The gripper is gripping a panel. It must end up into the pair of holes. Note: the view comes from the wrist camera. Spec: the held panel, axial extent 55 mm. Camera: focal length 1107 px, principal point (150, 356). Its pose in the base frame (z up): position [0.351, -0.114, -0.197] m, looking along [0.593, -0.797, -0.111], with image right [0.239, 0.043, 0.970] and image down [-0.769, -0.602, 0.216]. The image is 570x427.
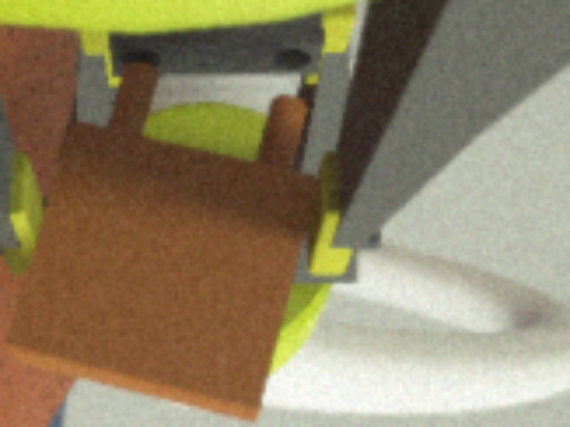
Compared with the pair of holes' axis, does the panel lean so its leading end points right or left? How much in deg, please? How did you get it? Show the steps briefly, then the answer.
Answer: Leading end at (215, 85)
50 mm back along its center line: (141, 357)
If it were straight, that would be at (217, 362)
The difference has a component of 76.9 px left
At about 6.11 px/mm, that's 76.9 / 6.11 = 12.6 mm
Its rear end leans asin(12.6 / 50) = 15° that way, so its leading end points right
Final answer: 15° right

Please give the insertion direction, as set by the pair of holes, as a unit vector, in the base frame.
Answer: [0.90, 0.36, -0.23]

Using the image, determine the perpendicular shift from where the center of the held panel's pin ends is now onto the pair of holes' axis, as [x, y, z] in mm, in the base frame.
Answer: [-0.1, 0.2, 0.0]

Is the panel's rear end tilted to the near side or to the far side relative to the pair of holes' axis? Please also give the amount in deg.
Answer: 4° to the far side

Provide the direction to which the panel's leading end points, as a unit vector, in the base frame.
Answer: [0.90, 0.43, 0.03]

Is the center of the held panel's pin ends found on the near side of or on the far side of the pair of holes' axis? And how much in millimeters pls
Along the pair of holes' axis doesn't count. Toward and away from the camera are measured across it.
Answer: 0.2 mm to the far side
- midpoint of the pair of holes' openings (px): (215, 60)
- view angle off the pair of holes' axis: 59°
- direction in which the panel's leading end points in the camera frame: [0.26, -0.95, 0.19]
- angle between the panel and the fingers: 94°
